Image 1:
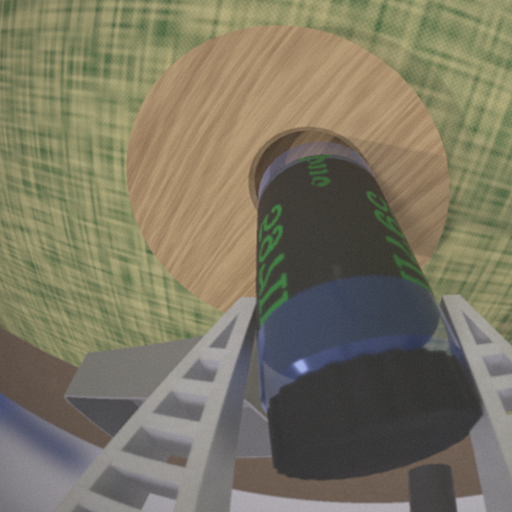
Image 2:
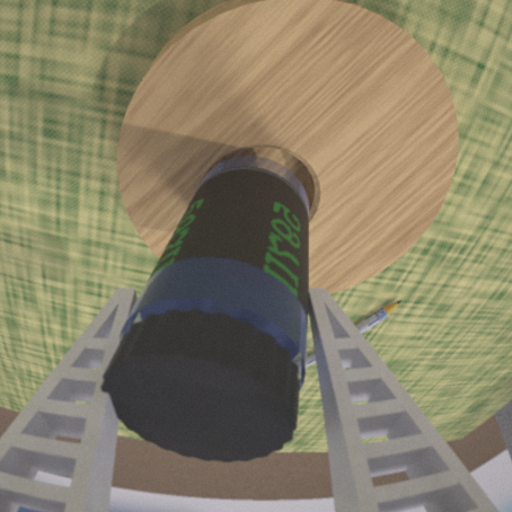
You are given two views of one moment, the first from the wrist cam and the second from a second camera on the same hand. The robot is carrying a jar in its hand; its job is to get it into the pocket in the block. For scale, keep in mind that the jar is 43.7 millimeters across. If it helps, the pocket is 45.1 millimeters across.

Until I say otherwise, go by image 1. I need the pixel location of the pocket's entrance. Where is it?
(309,188)
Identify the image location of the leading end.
(317,193)
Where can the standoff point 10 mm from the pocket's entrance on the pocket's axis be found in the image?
(306,200)
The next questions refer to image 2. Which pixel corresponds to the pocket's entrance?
(259,200)
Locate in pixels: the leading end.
(252,206)
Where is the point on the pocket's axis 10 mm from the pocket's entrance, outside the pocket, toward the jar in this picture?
(261,215)
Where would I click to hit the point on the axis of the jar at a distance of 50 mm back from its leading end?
(230,289)
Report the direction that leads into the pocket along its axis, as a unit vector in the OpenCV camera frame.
[0.00, -0.53, 0.85]
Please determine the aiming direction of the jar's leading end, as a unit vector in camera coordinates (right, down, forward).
[0.19, -0.42, 0.89]
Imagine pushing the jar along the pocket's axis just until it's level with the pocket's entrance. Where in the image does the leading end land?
(251,200)
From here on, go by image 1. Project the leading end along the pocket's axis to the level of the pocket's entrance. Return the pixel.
(318,188)
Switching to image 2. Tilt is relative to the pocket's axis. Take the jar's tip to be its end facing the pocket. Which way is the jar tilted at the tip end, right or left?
Right
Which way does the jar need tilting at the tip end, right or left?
Left
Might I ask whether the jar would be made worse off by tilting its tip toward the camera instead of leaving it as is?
No
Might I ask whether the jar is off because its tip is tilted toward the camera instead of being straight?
No
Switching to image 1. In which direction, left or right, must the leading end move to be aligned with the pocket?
left
